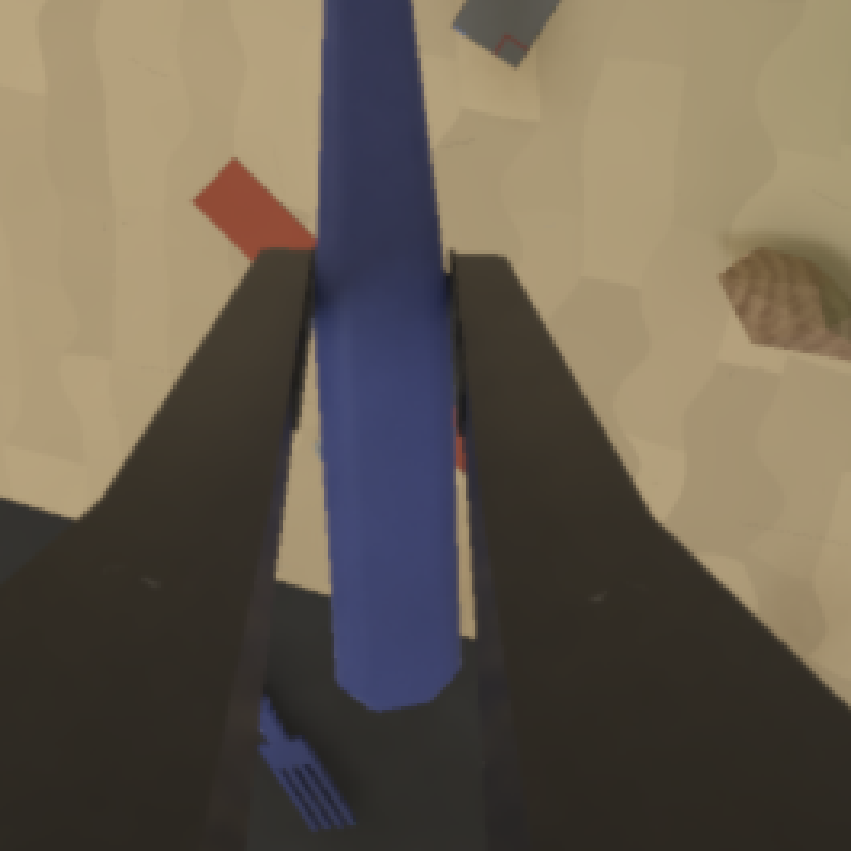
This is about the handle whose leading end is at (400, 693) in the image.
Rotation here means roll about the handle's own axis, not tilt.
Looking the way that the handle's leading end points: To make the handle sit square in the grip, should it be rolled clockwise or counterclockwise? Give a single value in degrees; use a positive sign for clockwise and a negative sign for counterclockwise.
+14
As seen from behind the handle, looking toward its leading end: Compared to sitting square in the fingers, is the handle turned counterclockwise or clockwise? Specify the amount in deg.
counterclockwise, 14°
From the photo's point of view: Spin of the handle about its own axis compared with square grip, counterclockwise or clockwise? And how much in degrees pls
counterclockwise, 14°
